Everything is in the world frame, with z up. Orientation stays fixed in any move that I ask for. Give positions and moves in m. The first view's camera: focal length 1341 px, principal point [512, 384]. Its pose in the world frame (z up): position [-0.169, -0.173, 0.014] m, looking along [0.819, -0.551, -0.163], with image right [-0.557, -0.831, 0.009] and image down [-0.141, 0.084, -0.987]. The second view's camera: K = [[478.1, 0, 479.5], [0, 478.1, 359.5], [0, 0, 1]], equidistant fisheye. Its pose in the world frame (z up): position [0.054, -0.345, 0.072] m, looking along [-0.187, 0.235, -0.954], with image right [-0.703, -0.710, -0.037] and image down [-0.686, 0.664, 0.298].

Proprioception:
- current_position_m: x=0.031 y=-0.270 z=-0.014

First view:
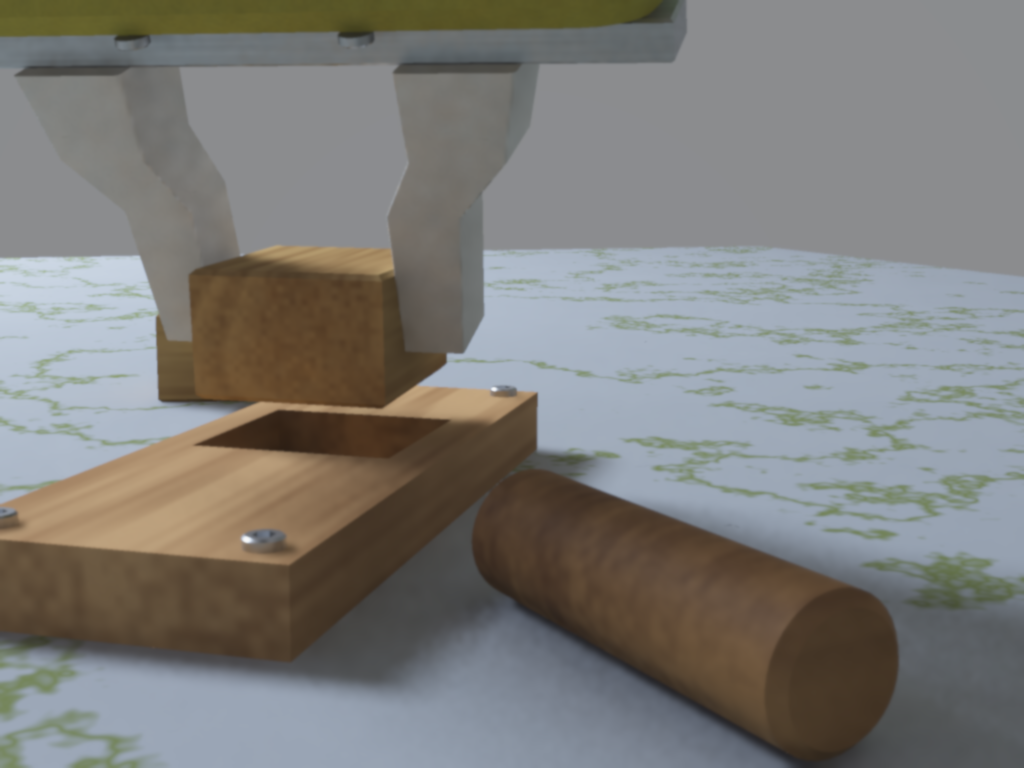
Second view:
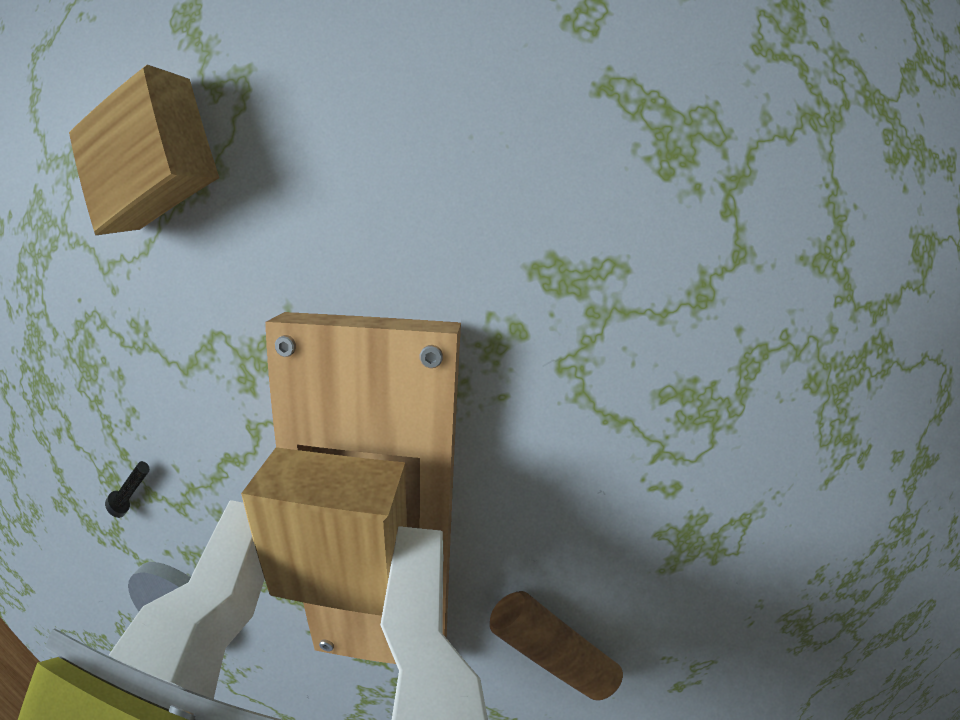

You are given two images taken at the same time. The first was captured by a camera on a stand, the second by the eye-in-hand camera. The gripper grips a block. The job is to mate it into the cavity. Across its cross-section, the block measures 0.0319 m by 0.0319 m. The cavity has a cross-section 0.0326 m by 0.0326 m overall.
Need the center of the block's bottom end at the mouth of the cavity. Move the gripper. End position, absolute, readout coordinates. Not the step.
x=0.027 y=-0.268 z=-0.021
